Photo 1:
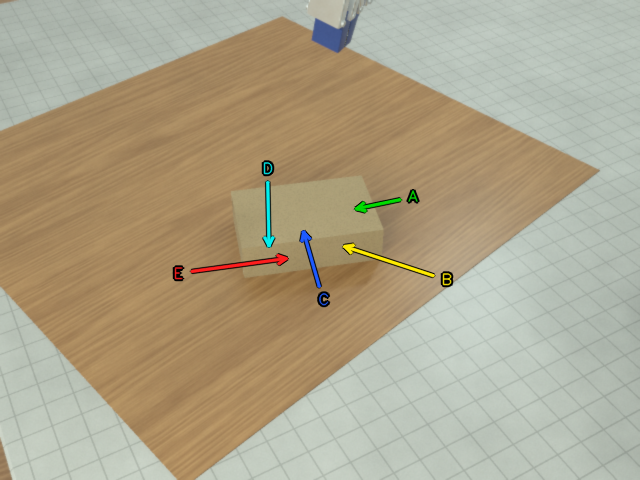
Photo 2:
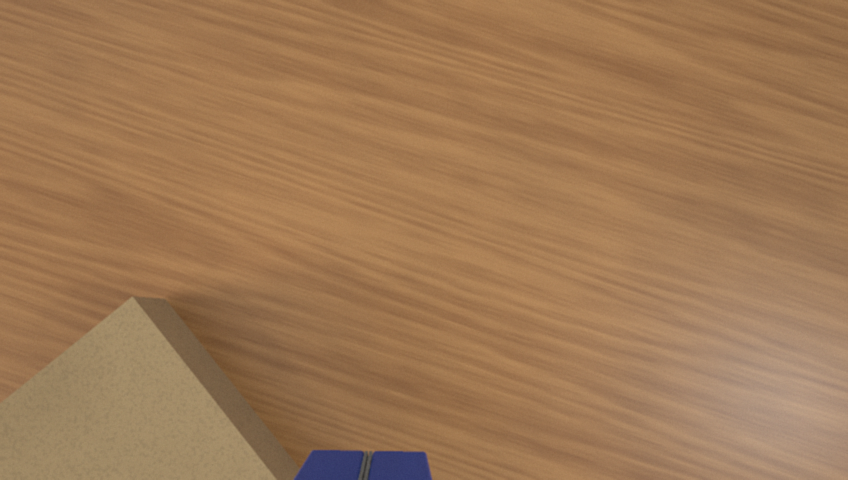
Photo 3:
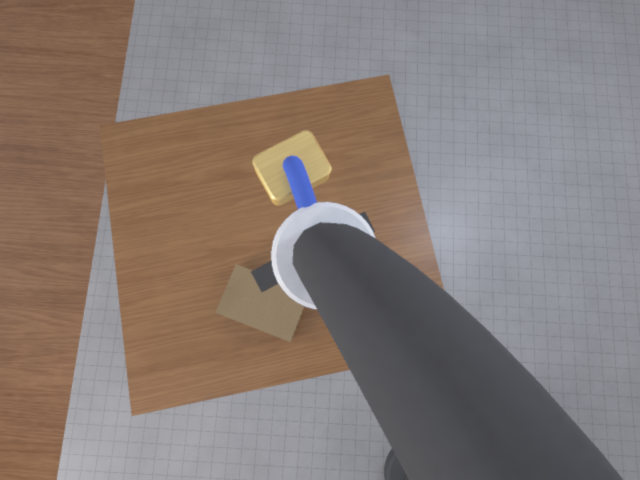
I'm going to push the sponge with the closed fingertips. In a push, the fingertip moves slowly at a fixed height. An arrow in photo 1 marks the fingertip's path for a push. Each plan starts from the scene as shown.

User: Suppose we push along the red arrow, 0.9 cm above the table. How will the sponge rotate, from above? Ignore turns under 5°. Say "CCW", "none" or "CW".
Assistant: CCW

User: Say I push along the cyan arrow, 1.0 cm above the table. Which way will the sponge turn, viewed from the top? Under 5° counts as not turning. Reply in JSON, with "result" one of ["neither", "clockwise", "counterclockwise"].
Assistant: {"result": "counterclockwise"}
